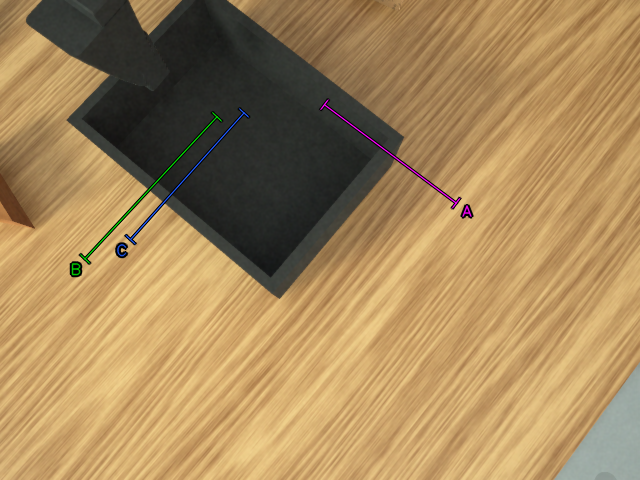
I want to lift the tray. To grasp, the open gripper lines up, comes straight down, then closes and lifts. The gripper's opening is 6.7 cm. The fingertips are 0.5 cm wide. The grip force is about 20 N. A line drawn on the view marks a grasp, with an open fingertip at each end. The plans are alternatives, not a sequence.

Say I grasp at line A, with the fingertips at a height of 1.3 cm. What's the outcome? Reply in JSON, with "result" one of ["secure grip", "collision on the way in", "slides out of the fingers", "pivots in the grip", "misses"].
{"result": "collision on the way in"}

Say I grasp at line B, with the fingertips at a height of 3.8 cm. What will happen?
The fingers miss it, and close on air.
